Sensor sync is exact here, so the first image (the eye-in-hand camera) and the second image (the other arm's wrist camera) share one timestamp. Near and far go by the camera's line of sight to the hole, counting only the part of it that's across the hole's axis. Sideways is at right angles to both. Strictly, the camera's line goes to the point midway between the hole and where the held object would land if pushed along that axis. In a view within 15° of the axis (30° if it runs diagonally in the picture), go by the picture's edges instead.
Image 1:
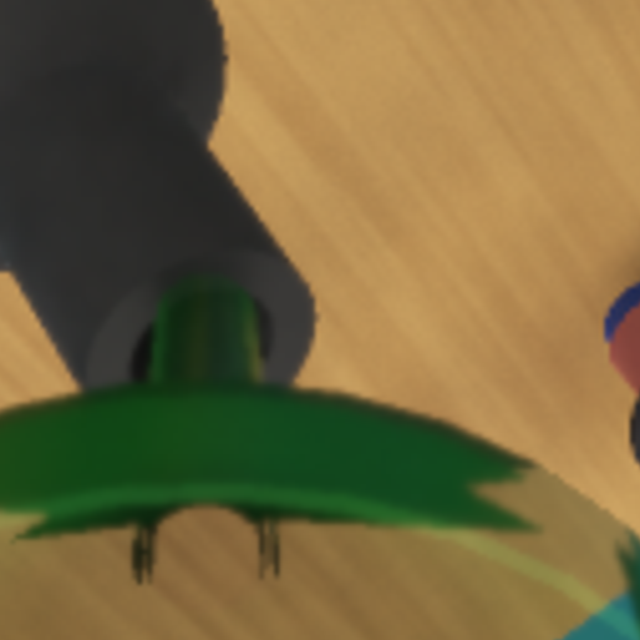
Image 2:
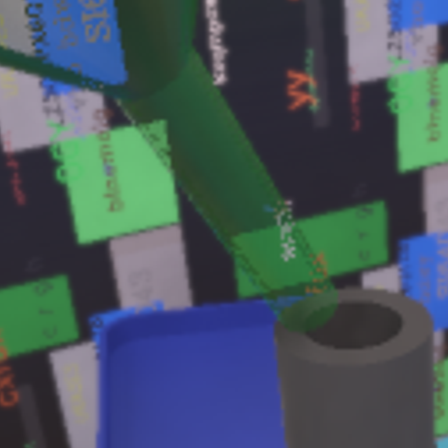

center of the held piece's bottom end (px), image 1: x=206, y=318
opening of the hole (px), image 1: x=202, y=352
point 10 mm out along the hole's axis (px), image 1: x=256, y=435
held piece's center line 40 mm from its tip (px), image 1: x=206, y=597
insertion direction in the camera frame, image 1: [-0.39, -0.61, 0.69]
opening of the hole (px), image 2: x=353, y=324
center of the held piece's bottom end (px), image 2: x=309, y=307
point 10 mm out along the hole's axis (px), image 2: x=348, y=244
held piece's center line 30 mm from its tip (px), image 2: x=178, y=110
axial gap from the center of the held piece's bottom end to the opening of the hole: 2.0 mm
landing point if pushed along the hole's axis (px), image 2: x=311, y=323
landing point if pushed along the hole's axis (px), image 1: x=195, y=302
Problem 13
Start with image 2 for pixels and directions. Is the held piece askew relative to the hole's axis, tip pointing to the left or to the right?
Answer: right
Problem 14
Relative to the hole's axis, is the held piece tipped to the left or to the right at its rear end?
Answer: left
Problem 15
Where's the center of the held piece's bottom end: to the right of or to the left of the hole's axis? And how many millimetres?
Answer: left, 4.8 mm
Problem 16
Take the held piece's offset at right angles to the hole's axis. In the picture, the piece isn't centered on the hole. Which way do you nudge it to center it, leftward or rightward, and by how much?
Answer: Rightward, 4.8 mm
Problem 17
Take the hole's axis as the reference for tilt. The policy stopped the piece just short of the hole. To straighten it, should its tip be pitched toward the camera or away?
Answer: Its tip should be pitched toward the camera.
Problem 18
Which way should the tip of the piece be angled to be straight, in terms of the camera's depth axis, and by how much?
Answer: Toward the camera, 17.4°
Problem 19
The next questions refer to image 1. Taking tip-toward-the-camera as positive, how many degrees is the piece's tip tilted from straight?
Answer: -23.9 degrees
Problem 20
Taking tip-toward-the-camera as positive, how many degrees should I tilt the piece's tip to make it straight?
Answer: 23.9 degrees
